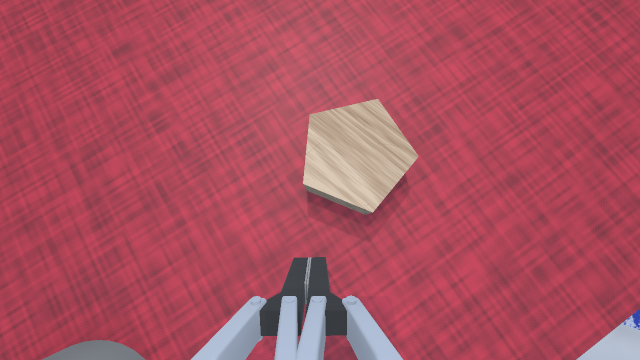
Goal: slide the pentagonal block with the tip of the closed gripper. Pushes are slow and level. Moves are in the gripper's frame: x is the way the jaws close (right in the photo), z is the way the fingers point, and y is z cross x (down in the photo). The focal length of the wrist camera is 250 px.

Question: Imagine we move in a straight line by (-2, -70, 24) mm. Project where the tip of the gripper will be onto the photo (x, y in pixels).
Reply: (307, 153)

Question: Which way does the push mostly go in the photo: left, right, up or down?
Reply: up

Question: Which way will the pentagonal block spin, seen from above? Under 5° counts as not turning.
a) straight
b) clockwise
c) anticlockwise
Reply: b

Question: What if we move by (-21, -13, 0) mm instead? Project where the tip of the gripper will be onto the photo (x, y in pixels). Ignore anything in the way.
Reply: (276, 246)

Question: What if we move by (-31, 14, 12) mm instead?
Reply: (266, 277)

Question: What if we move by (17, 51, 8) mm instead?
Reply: (337, 329)
